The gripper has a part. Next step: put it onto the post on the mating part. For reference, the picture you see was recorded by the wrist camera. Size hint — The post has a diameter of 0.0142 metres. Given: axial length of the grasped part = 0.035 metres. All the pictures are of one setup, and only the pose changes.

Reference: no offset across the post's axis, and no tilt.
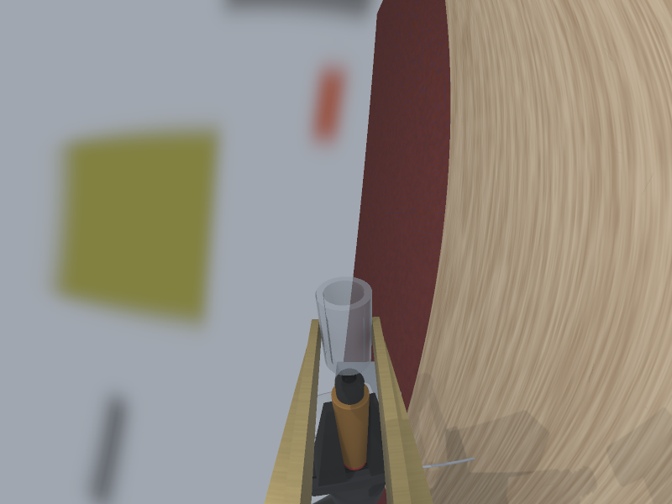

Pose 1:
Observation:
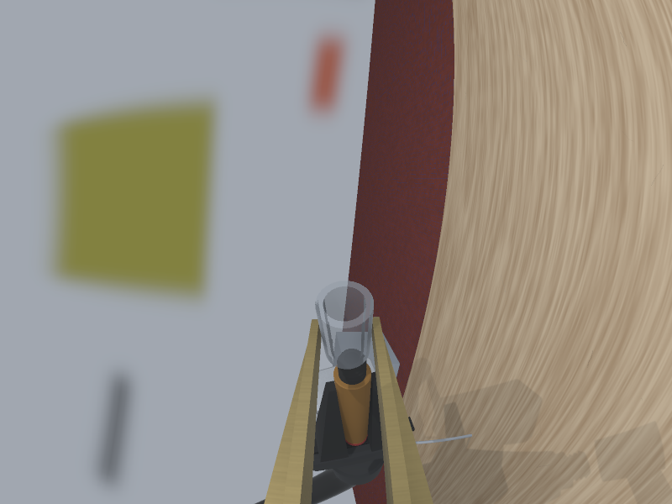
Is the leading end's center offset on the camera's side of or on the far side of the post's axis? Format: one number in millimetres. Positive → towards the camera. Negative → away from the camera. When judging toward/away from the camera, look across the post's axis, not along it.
0.5

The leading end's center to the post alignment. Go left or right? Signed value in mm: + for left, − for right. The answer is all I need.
-1.7

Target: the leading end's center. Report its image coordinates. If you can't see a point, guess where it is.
(347, 349)

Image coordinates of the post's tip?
(351, 357)

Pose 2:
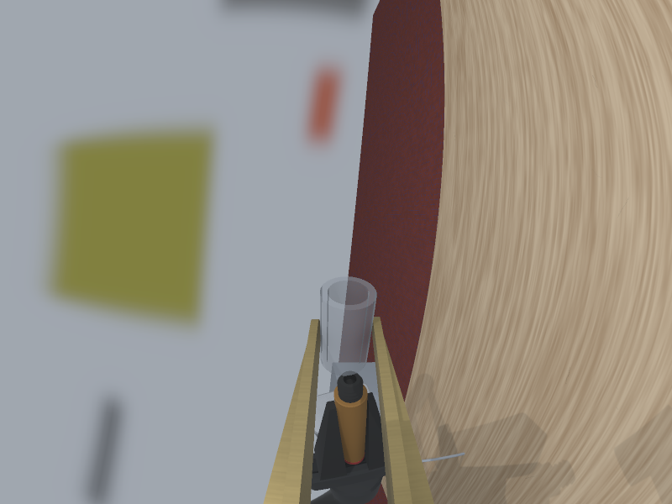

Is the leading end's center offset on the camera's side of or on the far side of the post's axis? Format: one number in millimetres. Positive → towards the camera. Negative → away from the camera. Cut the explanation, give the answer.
10.4

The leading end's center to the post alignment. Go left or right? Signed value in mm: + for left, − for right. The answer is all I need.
-2.4

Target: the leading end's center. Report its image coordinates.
(343, 357)

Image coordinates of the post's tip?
(349, 378)

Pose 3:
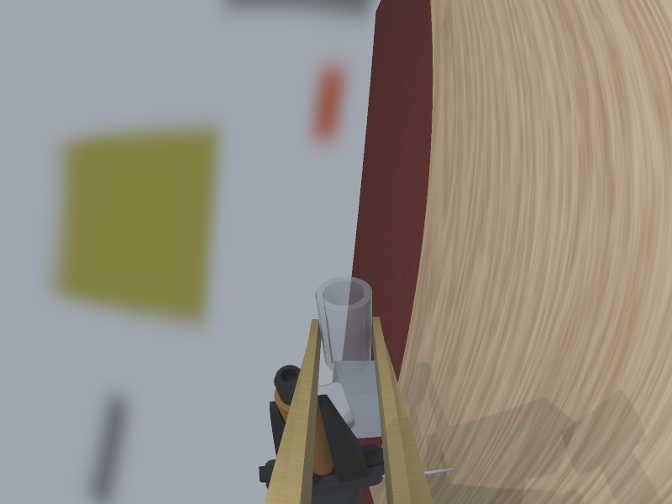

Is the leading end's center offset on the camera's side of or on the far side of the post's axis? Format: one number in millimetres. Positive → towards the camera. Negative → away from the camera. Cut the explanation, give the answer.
-4.1

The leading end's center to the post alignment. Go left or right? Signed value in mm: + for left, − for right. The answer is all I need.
25.9

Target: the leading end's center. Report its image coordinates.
(347, 357)

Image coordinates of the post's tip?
(288, 375)

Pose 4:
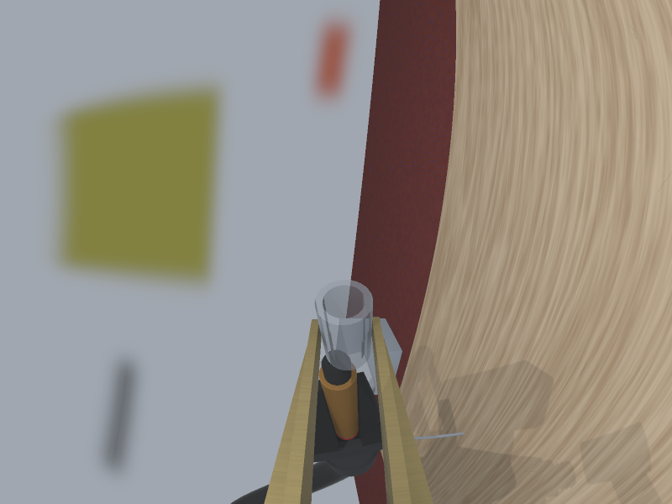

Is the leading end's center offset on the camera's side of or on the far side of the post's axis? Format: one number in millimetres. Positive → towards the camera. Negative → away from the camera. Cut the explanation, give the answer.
0.9

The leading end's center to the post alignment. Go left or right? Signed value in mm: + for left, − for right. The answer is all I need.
6.0

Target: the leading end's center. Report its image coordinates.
(348, 350)

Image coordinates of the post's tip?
(335, 359)

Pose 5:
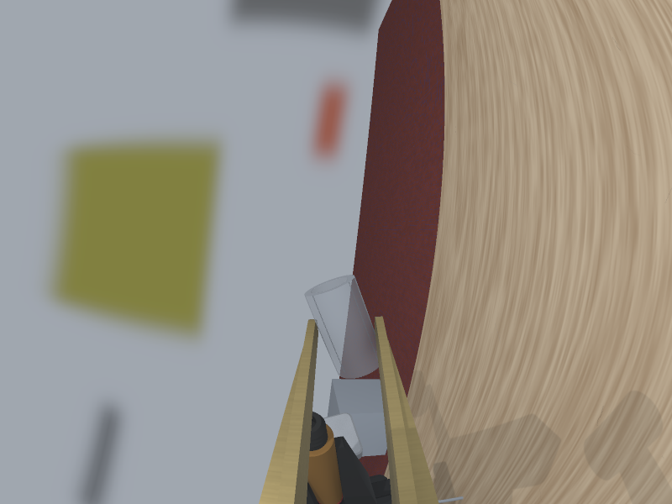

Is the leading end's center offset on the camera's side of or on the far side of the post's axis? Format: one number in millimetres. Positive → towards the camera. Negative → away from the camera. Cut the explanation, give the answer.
-17.0

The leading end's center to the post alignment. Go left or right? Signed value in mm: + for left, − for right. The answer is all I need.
23.3

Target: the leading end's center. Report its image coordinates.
(360, 364)

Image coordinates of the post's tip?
(307, 421)

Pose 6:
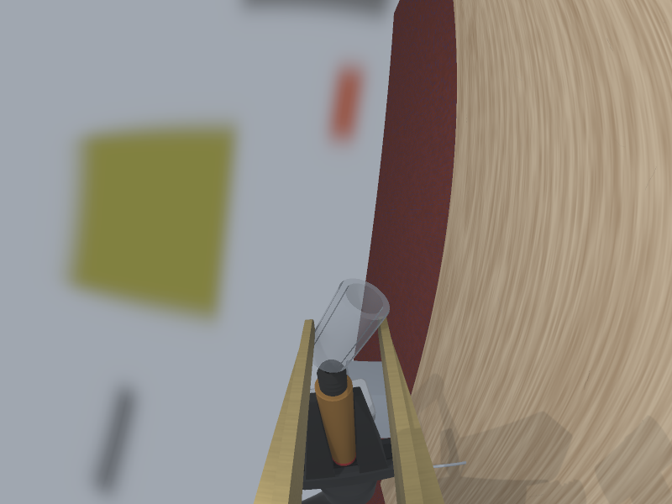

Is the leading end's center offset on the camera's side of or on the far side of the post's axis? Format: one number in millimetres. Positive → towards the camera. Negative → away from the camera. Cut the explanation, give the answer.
1.6

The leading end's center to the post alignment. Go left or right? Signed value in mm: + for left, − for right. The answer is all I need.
-0.3

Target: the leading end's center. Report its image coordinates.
(328, 353)

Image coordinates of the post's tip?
(331, 368)
